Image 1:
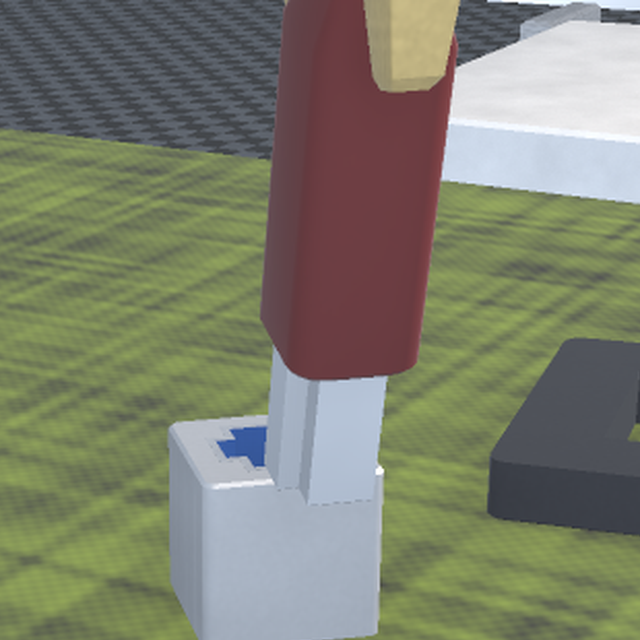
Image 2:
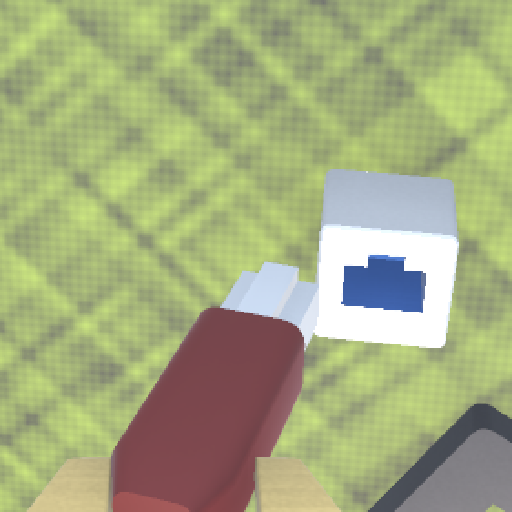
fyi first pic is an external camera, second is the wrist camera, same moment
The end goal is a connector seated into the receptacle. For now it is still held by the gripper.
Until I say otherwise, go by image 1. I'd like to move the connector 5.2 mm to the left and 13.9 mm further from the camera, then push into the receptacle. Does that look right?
Not yet. Swing the connector's tail end 4 deg to the left and 11 deg further from the camera, pivoting on its tip. Then make that move, and guide it straight in.
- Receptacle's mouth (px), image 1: [272, 445]
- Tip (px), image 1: [323, 473]
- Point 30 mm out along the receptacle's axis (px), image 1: [276, 166]
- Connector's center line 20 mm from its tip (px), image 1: [341, 295]
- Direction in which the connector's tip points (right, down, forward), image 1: [0.00, 0.80, 0.60]
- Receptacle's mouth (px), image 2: [383, 288]
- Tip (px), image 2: [281, 296]
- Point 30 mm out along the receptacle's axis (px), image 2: [382, 411]
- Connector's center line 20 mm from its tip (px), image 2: [240, 370]
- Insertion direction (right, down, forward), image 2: [0.14, -0.43, 0.89]
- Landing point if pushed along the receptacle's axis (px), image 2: [282, 288]
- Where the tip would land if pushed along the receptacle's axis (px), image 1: [322, 494]
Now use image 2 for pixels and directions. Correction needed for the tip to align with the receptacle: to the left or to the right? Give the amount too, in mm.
14.8 mm right
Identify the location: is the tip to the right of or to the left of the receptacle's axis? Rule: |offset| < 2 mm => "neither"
Left
